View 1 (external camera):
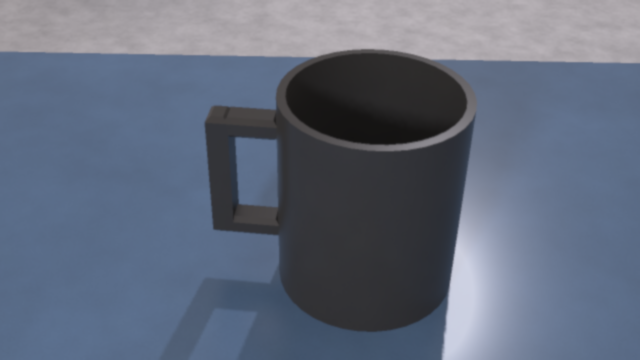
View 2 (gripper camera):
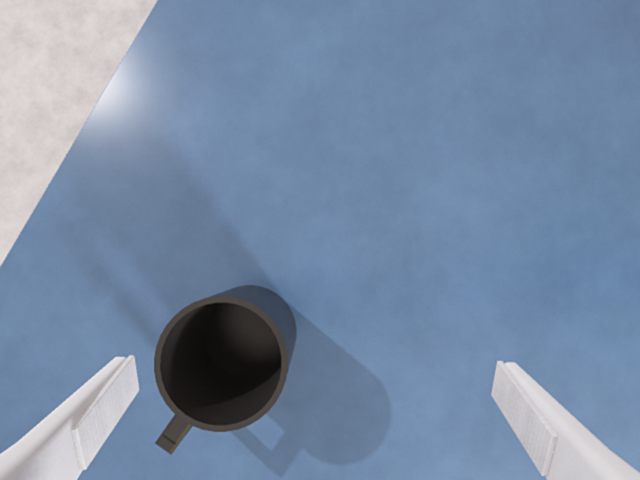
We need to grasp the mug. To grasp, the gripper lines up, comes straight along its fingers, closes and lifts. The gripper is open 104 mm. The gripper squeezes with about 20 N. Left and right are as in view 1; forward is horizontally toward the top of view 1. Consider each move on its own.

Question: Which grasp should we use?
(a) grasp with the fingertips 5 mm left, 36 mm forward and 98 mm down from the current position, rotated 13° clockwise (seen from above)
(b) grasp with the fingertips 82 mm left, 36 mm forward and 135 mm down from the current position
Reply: (b)

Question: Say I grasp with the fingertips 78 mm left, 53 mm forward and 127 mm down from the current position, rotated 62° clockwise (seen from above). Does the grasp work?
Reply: Yes.
